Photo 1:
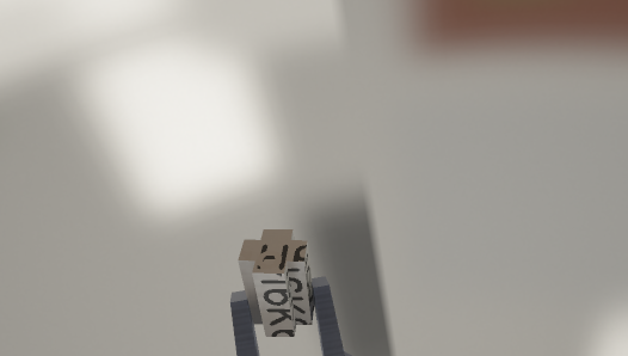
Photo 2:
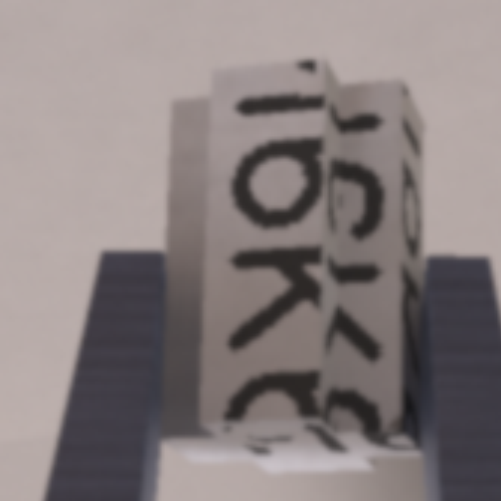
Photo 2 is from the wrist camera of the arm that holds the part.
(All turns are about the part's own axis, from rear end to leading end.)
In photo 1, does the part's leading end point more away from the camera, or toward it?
Toward

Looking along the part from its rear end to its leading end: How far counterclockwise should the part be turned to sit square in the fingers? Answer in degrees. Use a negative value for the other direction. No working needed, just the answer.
-15.0

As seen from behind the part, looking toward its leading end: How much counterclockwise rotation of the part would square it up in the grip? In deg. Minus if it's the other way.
-15.0

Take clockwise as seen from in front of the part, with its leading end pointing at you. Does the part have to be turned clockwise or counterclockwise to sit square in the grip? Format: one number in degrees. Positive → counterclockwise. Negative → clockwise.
15.0

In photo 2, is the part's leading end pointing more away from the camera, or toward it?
Away
